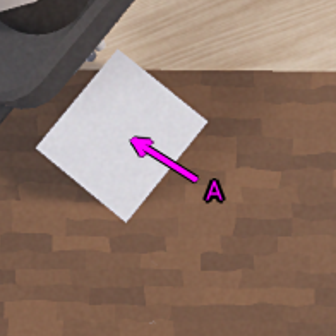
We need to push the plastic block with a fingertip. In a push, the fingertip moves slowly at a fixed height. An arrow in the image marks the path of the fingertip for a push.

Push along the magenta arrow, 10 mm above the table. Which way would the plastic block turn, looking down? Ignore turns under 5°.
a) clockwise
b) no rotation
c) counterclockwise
b
